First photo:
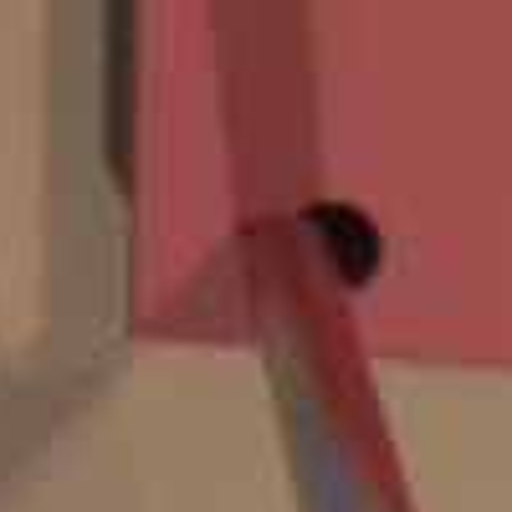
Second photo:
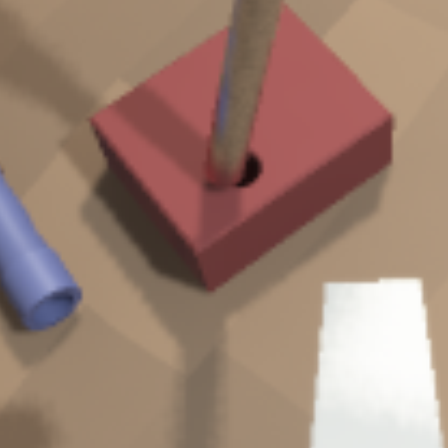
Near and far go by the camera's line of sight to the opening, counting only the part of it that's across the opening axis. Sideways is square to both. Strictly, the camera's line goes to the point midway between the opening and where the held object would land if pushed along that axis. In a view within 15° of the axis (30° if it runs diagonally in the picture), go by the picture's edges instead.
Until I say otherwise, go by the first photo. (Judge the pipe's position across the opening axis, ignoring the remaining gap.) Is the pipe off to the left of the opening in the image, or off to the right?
It's off to the left.

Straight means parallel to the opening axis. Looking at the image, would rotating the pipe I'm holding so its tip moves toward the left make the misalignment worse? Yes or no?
Yes

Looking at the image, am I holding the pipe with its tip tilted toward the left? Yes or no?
Yes
